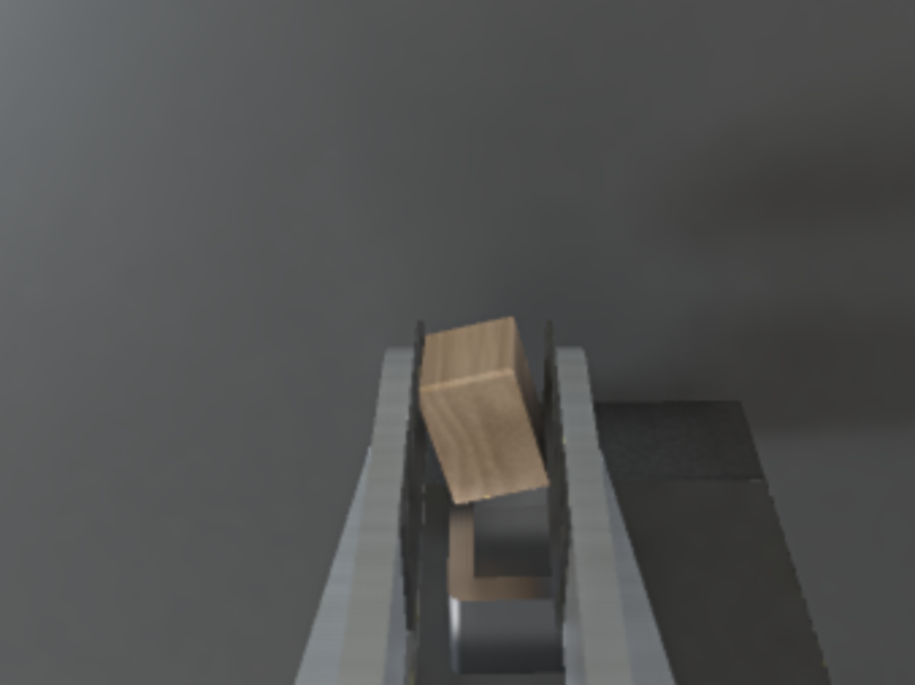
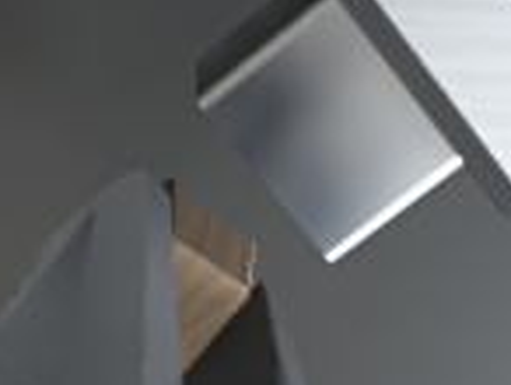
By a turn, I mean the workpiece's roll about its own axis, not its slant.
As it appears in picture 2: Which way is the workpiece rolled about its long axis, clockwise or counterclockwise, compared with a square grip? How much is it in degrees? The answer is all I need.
Counterclockwise, 1°

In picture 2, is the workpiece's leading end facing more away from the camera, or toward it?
Toward
